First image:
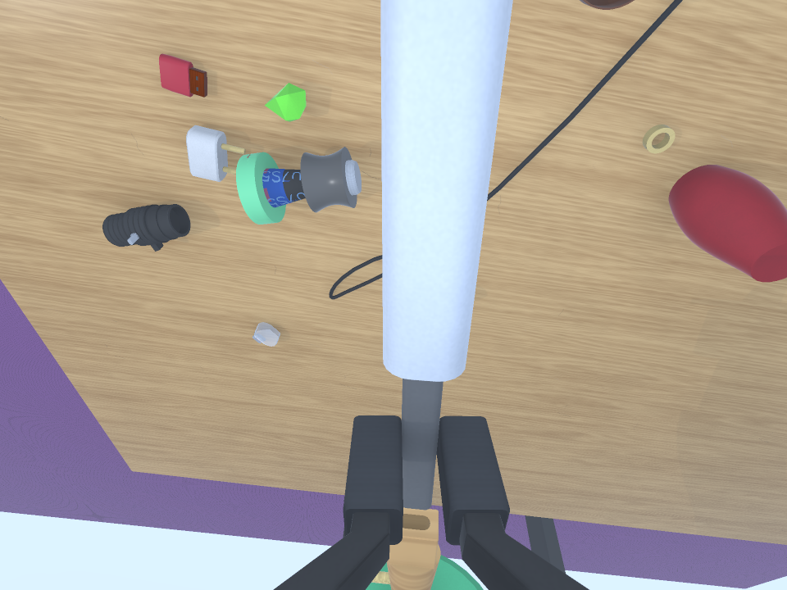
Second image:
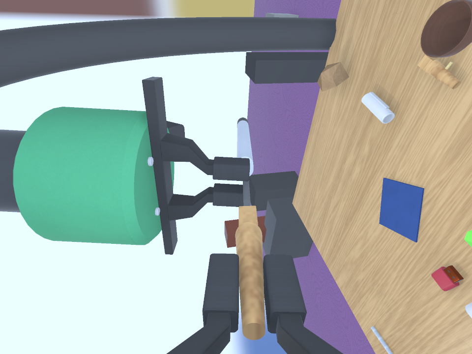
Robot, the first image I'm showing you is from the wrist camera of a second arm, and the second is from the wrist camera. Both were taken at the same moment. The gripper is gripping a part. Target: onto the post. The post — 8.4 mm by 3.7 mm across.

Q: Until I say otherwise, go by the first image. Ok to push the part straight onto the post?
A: Yes. It's lined up and straight, so slide it straight on.
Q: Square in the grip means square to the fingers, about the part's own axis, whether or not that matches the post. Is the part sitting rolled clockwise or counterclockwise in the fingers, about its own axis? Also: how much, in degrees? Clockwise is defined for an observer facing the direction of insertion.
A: 4 degrees counterclockwise
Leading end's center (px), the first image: (414, 521)
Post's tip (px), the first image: (415, 502)
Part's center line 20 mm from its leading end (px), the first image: (412, 560)
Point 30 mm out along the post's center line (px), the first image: (411, 562)
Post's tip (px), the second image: (247, 205)
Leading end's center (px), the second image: (247, 216)
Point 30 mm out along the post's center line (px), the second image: (249, 247)
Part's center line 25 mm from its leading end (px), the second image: (249, 254)
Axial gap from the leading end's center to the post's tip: 8.9 mm
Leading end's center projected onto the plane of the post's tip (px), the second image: (247, 205)
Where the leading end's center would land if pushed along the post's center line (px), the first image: (415, 502)
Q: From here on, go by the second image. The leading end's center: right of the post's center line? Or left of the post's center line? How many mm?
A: 0.0 mm
